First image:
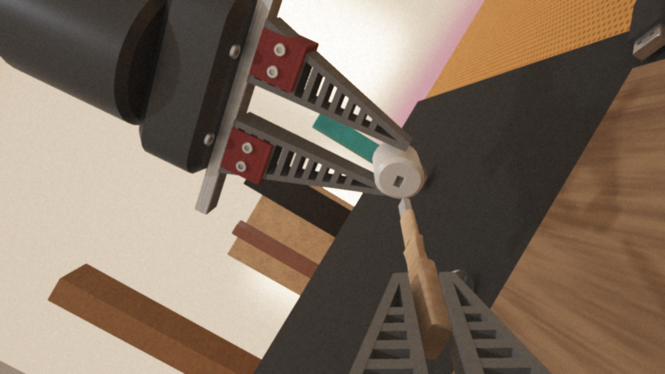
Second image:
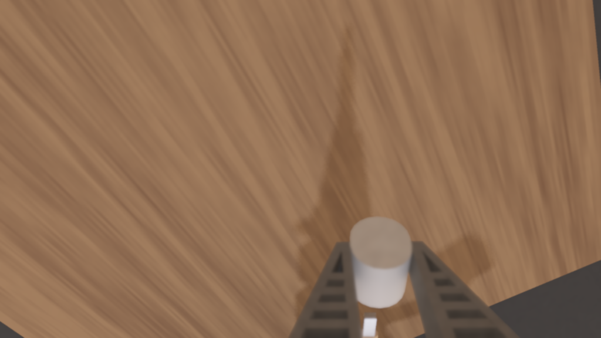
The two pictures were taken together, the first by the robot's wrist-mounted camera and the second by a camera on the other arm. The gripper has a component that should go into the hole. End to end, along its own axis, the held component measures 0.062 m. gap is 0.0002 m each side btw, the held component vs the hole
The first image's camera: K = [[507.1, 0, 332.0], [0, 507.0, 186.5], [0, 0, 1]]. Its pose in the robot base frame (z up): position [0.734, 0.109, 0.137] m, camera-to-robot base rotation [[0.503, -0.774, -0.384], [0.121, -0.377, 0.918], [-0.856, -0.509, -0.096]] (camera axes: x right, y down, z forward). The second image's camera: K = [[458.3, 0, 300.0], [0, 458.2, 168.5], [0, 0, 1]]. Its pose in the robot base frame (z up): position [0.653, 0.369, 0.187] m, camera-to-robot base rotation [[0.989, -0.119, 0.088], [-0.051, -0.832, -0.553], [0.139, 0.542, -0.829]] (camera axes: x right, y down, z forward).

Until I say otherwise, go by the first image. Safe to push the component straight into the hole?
Yes. It's lined up and straight, so push it straight in.

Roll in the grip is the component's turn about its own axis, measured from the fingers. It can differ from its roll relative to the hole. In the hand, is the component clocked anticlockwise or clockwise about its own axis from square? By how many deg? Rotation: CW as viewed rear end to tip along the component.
clockwise, 23.2°

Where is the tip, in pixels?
(403, 202)

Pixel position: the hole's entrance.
(398, 182)

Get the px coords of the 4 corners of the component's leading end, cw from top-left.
(402, 196), (409, 199), (404, 208), (398, 205)

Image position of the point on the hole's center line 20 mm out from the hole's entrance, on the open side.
(404, 209)

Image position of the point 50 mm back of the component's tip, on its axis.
(425, 303)

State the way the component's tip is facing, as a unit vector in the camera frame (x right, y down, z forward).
[0.03, -0.43, 0.90]

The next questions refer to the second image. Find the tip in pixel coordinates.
(370, 315)

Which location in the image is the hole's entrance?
(372, 283)

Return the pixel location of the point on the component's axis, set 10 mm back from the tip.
(368, 333)

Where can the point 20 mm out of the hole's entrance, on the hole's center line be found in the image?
(368, 323)

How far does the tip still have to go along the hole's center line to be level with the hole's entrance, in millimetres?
16 mm

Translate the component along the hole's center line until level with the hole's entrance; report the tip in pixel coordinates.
(373, 283)

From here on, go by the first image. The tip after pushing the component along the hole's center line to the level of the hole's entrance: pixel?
(399, 181)
